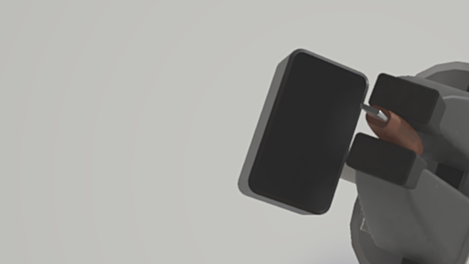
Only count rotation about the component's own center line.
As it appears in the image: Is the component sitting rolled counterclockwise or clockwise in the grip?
clockwise

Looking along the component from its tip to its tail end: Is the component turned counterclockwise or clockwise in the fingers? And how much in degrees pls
4.2° clockwise
